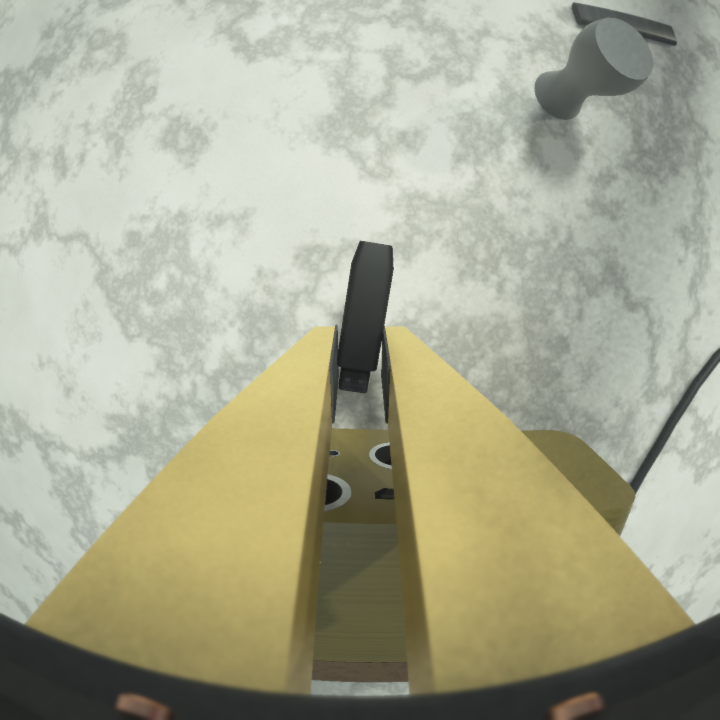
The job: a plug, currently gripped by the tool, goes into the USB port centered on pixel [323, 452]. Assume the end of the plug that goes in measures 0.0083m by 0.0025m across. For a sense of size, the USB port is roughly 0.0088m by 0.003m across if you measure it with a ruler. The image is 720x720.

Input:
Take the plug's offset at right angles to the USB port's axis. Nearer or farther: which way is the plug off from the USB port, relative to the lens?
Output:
Farther
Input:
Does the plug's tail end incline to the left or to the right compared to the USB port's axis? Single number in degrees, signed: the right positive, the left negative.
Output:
+7
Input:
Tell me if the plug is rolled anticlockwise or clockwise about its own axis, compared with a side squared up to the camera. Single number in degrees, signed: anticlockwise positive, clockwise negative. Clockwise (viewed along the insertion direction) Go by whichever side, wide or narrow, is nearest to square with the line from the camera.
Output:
+2
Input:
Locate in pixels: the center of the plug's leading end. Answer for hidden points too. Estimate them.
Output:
[352, 390]
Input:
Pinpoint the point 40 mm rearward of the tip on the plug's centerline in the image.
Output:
[375, 245]
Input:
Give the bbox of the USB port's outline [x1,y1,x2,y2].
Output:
[308, 450, 338, 455]
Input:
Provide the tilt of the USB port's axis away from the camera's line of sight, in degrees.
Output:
62°
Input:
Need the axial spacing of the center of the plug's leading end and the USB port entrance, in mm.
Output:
18 mm
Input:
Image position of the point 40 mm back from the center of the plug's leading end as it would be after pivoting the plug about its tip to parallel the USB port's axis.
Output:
[357, 244]
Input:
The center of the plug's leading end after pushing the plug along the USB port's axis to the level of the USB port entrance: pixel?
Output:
[350, 448]
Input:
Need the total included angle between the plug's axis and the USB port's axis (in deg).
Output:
7°
